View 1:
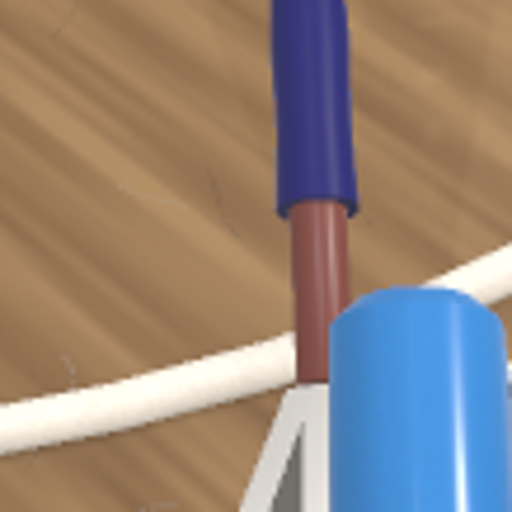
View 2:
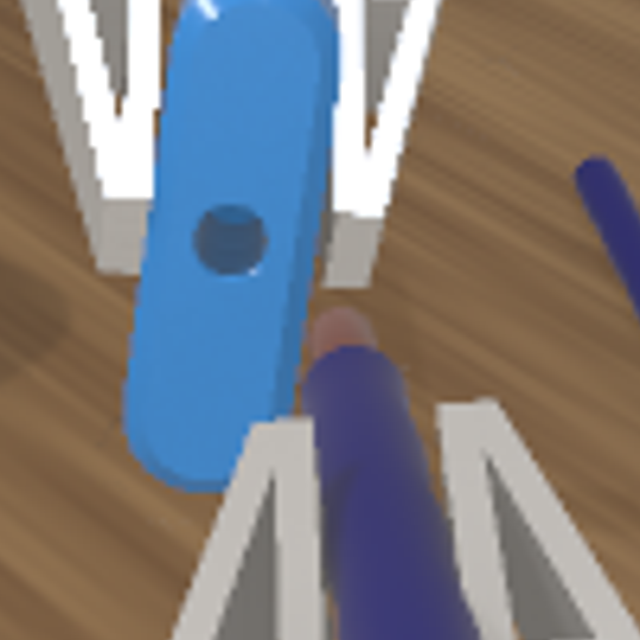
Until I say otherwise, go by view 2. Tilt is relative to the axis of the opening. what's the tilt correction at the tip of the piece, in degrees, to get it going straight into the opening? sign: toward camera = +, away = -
+3°
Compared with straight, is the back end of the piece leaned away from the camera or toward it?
Toward the camera
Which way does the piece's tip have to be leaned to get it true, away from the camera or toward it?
Toward
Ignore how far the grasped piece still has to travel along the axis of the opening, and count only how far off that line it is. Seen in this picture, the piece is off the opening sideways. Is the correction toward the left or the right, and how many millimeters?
Toward the left, 8.5 mm
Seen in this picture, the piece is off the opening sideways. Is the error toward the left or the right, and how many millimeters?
Toward the right, 8.5 mm
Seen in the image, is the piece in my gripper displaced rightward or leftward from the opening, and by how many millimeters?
Rightward, 8.5 mm
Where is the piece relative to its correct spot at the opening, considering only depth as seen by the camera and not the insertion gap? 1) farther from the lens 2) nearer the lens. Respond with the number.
1
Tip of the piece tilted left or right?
Left
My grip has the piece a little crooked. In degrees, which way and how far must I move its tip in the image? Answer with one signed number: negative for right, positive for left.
-2°
